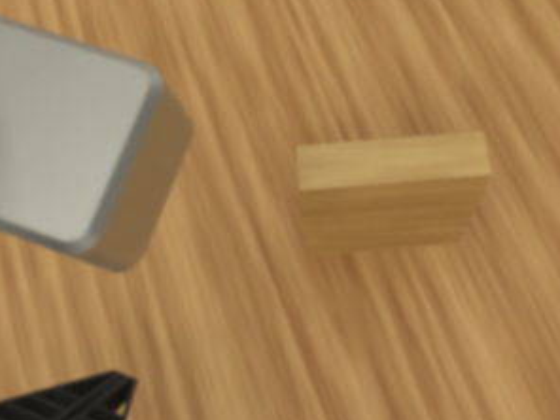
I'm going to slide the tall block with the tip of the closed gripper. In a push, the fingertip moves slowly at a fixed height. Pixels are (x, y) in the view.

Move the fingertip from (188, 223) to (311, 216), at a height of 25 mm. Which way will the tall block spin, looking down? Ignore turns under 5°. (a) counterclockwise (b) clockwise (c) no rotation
c
